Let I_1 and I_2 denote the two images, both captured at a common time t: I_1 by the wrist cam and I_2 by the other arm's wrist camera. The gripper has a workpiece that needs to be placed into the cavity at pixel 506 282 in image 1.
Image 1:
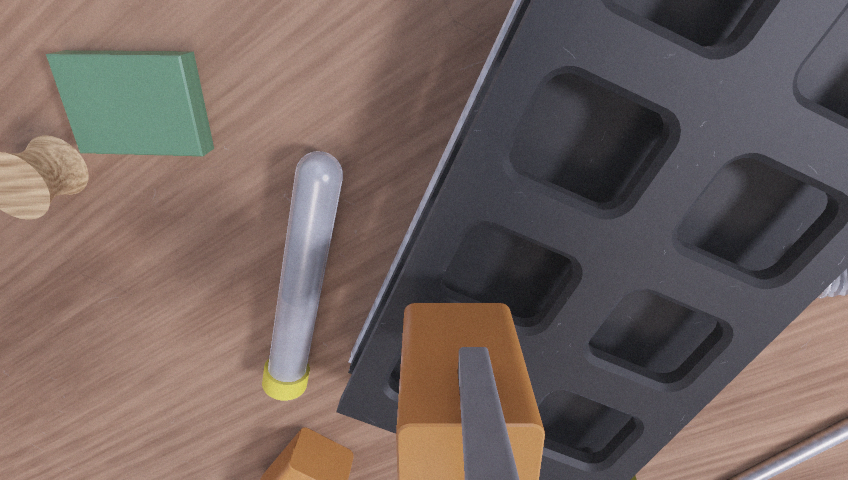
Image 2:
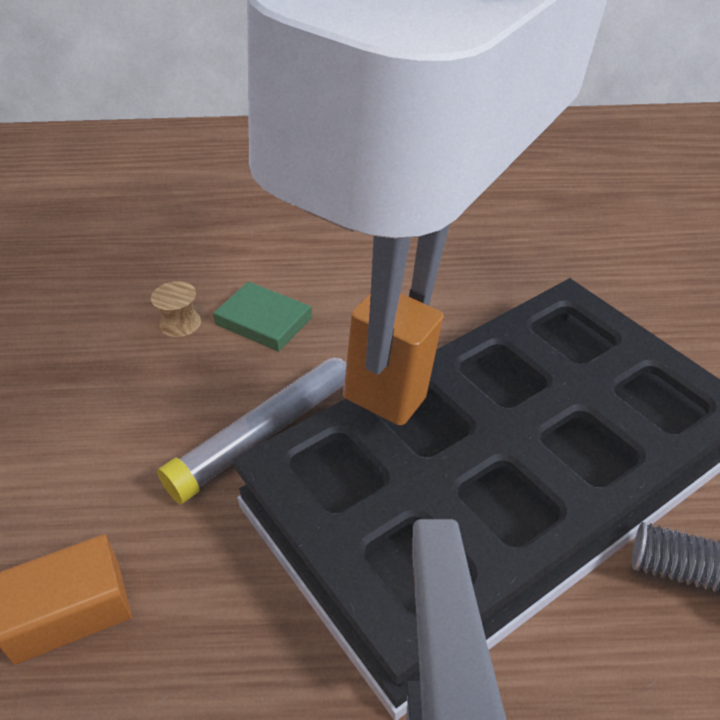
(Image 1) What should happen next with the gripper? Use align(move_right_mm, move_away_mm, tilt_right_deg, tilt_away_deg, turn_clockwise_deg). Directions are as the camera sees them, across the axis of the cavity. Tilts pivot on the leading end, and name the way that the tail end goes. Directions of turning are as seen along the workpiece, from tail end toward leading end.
align(15.0, -8.4, -5, 3, 23)
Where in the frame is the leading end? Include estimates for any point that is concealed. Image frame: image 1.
(456, 336)
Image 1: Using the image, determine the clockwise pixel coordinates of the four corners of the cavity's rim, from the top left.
(474, 221), (583, 267), (534, 336), (433, 295)
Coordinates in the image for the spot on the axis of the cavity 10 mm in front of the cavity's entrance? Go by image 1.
(508, 301)
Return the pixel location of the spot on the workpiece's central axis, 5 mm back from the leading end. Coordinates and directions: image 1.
(457, 347)
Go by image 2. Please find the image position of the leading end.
(384, 395)
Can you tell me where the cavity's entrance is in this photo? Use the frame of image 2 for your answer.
(424, 417)
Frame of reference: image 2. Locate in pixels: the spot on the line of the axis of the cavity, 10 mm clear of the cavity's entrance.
(425, 401)
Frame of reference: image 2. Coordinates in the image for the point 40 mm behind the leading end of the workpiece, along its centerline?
(396, 323)
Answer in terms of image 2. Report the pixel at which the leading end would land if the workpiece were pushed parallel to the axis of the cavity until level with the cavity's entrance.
(384, 418)
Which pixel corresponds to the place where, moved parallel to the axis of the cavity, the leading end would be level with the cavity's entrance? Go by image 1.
(457, 305)
